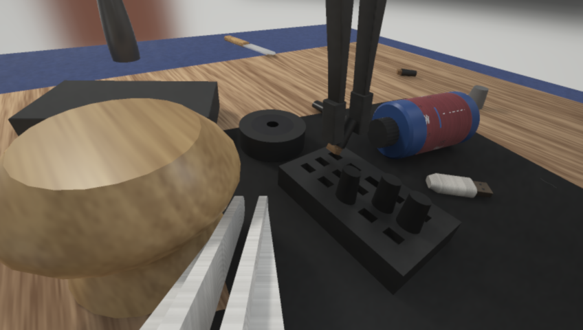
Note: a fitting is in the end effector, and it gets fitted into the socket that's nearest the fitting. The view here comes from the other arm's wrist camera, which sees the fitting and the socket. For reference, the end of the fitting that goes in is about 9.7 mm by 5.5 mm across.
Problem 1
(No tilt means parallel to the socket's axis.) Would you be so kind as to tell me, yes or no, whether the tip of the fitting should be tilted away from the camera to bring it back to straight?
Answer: Yes
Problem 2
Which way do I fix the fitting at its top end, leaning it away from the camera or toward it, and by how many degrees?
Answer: Toward the camera, 23°
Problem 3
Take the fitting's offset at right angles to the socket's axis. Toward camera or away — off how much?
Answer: 3.2 mm toward the camera.
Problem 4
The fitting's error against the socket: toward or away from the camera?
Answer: Toward
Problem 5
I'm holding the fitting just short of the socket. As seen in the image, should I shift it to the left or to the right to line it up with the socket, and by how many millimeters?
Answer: To the right, 2.6 mm
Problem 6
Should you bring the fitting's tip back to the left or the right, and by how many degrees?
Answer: The right, 18°
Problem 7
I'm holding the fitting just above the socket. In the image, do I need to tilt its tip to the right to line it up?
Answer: Yes
